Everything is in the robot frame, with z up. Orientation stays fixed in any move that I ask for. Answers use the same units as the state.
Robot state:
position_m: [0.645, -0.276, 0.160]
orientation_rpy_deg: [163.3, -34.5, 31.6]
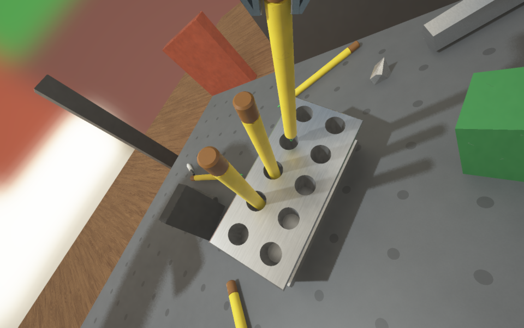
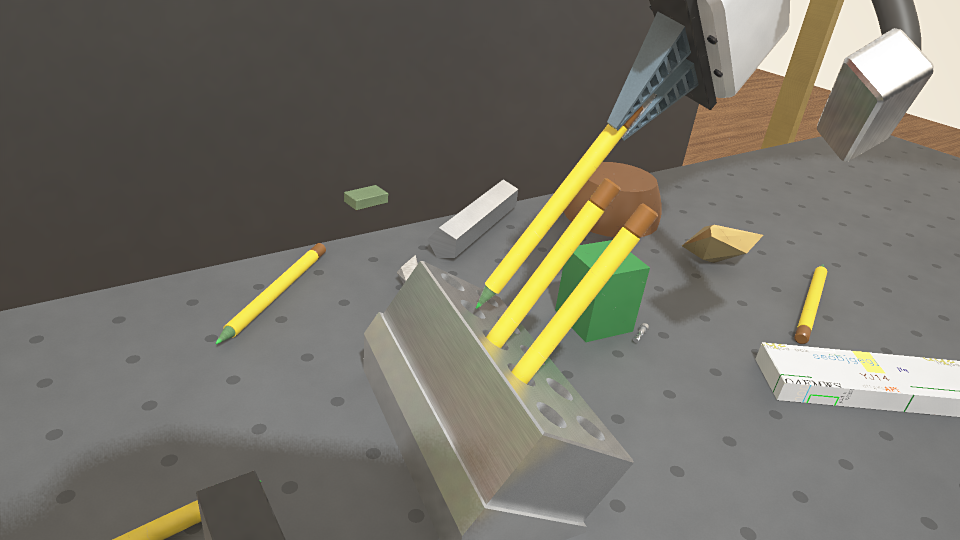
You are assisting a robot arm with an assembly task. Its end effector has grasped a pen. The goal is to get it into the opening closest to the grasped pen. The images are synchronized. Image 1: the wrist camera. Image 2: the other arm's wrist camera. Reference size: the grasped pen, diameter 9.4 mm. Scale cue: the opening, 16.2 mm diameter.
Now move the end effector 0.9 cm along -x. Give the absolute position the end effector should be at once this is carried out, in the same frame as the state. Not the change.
[0.636, -0.276, 0.160]
